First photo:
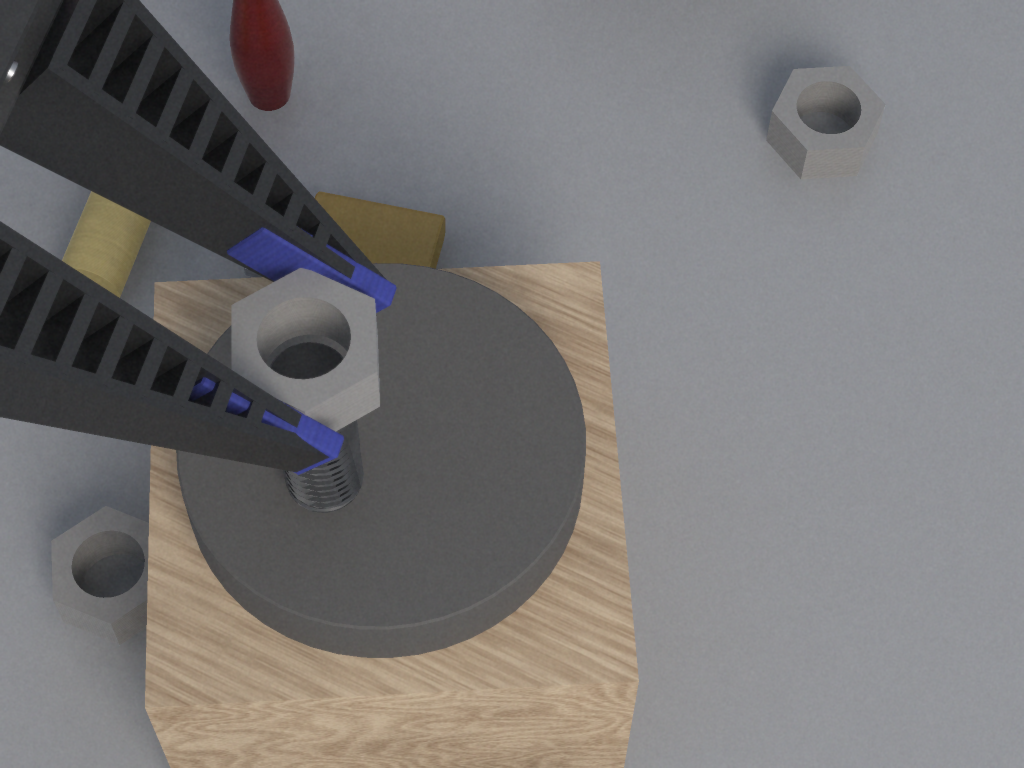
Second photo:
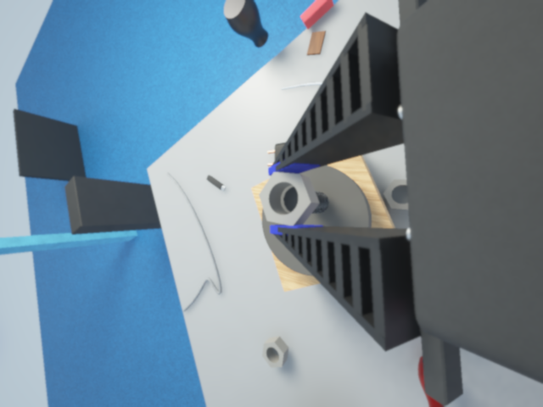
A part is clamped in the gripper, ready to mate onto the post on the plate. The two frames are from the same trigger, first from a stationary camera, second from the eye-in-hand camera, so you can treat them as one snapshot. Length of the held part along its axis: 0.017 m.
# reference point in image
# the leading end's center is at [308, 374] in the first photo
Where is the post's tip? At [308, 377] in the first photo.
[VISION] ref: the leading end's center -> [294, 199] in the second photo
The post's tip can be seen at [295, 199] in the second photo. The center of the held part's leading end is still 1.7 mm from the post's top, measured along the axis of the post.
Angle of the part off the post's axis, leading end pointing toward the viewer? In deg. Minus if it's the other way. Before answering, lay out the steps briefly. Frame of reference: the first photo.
If it were straight, the part would be seen about 29° from end-on
It's seen about 29° from end-on
Its back end leans 29 - 29 = 0°
Final answer: 0

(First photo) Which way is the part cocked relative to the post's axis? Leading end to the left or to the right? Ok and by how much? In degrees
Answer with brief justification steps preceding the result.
Leading end at [308, 374]
10 mm back along its center line: [306, 353]
If it were straight, that would be at [305, 353]
The difference has a component of 0.4 px to the right
At about 4.47 px/mm, that's 0.4 / 4.47 = 0.1 mm
Its back end leans asin(0.1 / 10) = 1° that way, so its leading end points to the left
Final answer: left, 1°
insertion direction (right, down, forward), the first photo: [-0.01, 0.47, 0.88]
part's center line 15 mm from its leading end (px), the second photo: [284, 198]
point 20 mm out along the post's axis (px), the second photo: [282, 198]
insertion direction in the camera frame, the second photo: [0.49, 0.03, 0.87]
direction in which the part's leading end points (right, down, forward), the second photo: [0.50, 0.03, 0.87]
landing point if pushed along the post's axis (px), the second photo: [295, 199]
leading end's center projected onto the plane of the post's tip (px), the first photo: [309, 377]
